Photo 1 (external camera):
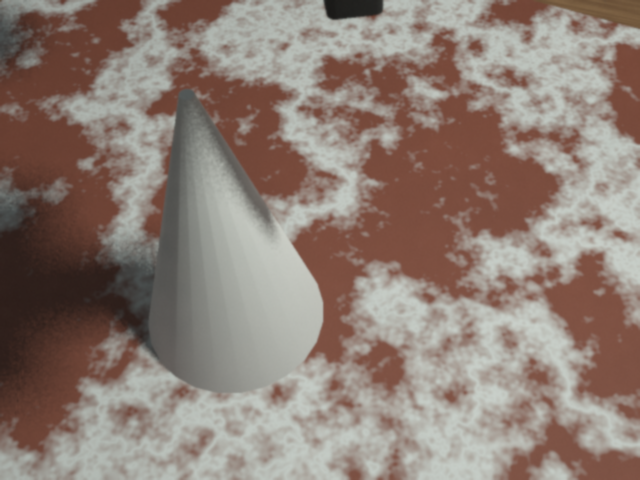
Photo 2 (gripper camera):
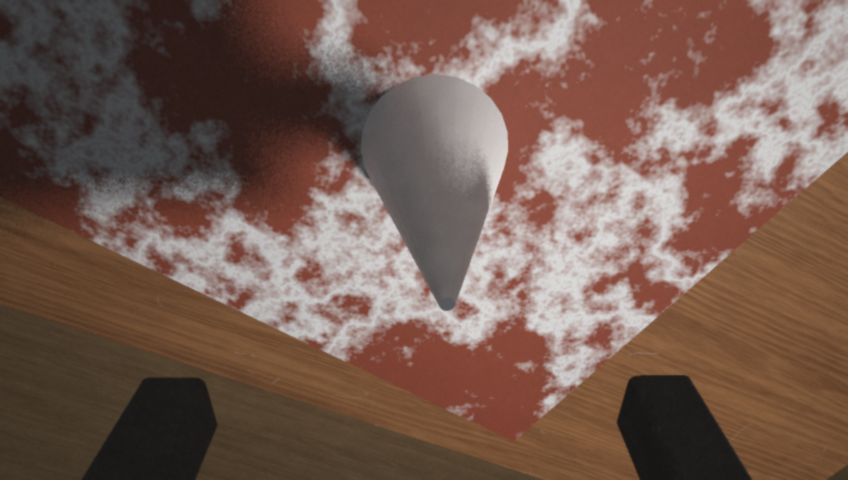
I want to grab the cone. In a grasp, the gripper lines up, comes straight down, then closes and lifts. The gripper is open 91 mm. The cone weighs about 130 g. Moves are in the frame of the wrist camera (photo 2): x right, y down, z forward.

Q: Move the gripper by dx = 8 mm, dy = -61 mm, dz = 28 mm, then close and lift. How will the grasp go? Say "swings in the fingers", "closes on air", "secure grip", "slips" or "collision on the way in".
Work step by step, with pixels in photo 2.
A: Open fingertips: (283, 150) and (613, 150)
Their height above the table: 91 mm
Way in: clear.
Between the pads: nothing. They close 17 mm to the side of it.
Answer: closes on air

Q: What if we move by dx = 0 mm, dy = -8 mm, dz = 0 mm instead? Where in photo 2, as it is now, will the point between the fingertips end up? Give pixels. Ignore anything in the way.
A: (417, 367)

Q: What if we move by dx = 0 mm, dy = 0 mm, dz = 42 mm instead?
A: (419, 359)
